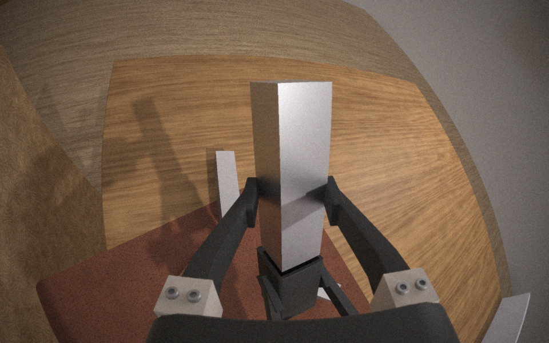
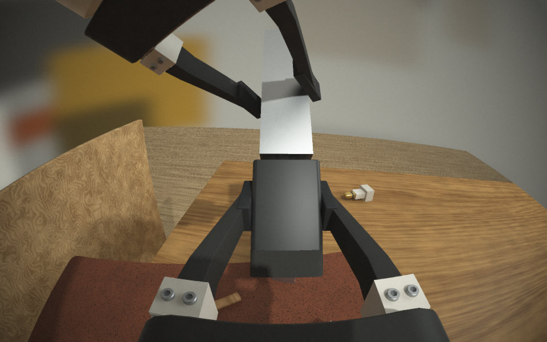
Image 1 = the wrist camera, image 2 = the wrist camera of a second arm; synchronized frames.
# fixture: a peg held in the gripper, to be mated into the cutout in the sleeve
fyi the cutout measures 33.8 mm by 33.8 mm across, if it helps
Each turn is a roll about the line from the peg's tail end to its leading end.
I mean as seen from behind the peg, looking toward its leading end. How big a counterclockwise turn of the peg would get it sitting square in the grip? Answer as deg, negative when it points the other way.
-30
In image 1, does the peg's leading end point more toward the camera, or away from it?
Away
